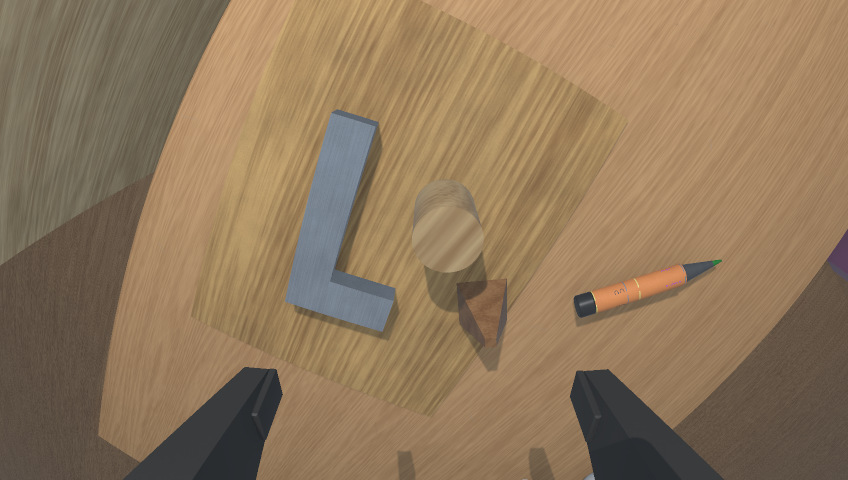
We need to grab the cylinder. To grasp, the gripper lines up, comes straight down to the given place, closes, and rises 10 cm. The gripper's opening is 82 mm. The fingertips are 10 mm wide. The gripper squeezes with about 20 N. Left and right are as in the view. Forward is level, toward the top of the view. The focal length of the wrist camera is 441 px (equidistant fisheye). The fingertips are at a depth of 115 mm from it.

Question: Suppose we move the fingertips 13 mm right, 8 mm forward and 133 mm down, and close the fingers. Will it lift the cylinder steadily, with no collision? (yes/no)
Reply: no
